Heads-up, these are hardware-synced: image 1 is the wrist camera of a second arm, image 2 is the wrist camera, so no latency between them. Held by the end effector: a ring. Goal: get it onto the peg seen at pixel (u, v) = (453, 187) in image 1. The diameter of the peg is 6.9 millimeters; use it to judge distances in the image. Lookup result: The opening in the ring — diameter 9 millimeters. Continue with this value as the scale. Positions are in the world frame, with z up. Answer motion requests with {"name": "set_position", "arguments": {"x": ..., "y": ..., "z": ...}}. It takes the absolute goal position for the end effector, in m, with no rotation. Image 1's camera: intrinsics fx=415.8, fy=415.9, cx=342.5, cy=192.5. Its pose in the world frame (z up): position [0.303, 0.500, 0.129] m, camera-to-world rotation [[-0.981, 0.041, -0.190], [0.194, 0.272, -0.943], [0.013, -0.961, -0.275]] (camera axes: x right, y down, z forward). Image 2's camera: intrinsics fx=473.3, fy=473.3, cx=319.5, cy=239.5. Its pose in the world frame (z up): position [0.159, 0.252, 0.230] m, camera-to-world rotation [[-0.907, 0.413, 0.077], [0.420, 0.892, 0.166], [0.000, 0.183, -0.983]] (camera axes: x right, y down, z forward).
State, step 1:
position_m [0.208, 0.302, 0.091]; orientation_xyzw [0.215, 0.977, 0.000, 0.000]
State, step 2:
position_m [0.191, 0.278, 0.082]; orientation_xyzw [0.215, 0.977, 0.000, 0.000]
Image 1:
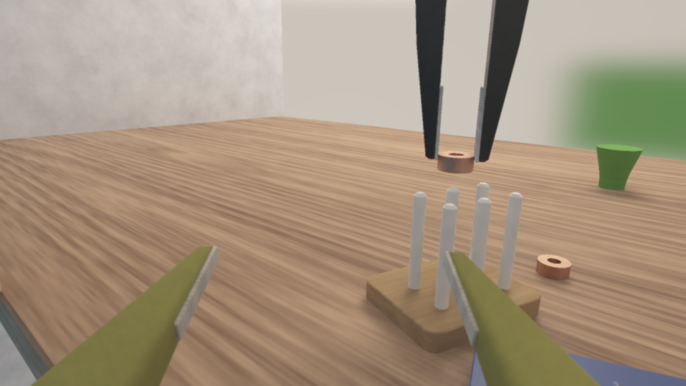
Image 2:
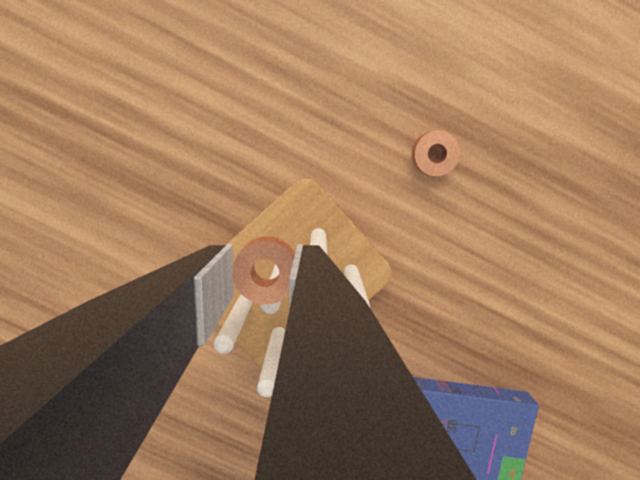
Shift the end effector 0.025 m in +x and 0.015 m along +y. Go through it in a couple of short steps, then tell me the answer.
Now at [0.191, 0.278, 0.082]
Move by [0.025, 0.015, 0.000]
x: 0.191 + 0.025 = 0.216
y: 0.278 + 0.015 = 0.293
z: 0.082 + 0.000 = 0.082
=> {"name": "set_position", "arguments": {"x": 0.216, "y": 0.293, "z": 0.082}}
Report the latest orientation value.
[0.215, 0.977, 0.000, 0.000]
